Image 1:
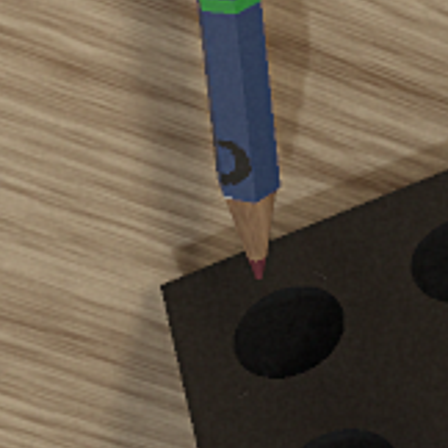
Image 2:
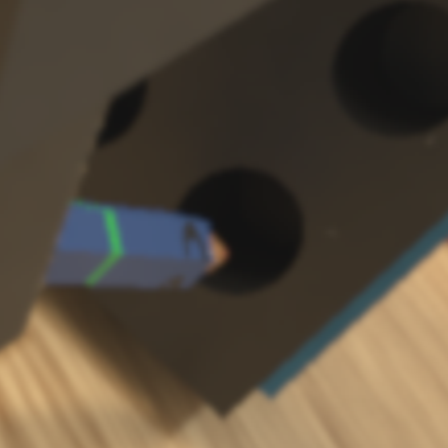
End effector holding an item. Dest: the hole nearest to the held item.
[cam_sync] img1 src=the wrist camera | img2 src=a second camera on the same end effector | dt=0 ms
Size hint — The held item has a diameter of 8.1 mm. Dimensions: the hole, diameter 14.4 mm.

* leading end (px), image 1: (259, 277)
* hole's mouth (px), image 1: (288, 330)
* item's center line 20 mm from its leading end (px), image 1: (243, 133)
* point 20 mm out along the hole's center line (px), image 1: (237, 197)
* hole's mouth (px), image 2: (236, 231)
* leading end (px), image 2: (222, 254)
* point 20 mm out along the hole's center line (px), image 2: (199, 256)
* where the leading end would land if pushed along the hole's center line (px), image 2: (236, 245)
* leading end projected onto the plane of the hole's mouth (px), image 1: (278, 327)
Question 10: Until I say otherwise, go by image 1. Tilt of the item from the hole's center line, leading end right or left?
left
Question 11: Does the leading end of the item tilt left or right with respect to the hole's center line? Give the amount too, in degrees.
13 degrees left
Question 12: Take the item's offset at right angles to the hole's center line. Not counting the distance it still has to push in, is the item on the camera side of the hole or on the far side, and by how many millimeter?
On the far side, 1.1 mm.
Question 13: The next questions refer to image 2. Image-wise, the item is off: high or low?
Low
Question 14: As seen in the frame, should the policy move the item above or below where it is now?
Above
